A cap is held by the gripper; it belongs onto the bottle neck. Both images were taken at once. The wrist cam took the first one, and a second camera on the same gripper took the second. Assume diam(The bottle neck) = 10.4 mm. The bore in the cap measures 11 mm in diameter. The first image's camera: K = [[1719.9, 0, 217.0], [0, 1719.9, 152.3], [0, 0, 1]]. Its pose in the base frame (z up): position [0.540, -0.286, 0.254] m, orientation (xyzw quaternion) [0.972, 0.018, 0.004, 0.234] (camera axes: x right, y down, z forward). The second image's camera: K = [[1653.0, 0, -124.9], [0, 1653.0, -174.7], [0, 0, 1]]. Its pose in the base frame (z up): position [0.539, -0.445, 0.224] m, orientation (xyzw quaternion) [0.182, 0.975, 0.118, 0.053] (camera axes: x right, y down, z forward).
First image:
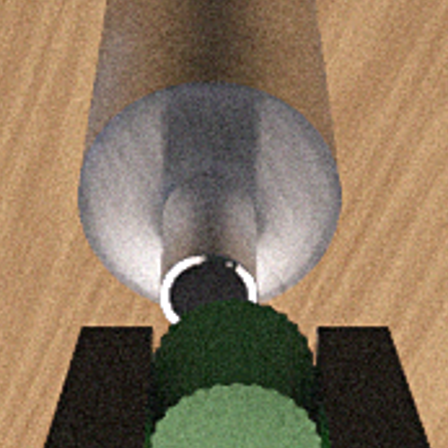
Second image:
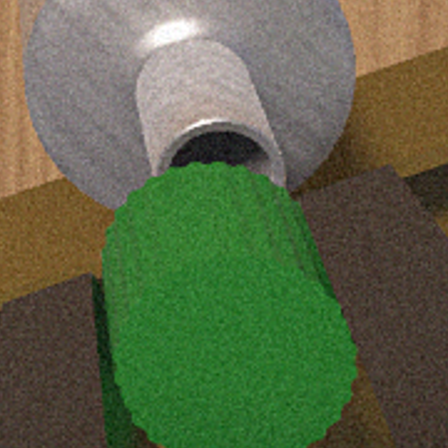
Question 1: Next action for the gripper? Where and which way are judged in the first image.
Shift the cap 2 mm to the left. Then guide it straight on.
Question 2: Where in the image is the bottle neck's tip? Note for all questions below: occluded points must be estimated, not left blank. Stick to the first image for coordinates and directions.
(208, 296)
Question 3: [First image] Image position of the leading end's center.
(233, 365)
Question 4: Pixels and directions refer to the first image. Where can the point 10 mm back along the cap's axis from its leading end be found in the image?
(235, 428)
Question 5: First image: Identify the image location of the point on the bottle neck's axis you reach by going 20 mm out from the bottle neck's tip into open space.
(207, 409)
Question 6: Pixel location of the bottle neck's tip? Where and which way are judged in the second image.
(220, 179)
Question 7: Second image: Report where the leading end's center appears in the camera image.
(209, 260)
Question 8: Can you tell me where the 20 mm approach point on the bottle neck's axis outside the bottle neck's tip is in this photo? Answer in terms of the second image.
(261, 311)
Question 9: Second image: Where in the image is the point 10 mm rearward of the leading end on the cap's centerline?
(227, 332)
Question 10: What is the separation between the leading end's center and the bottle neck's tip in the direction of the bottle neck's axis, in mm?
12
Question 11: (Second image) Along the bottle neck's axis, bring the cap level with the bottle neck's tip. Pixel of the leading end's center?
(189, 185)
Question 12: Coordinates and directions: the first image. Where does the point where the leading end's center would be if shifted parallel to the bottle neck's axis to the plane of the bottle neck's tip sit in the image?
(232, 300)
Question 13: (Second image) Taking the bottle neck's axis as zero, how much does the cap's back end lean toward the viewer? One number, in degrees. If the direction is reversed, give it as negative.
+1
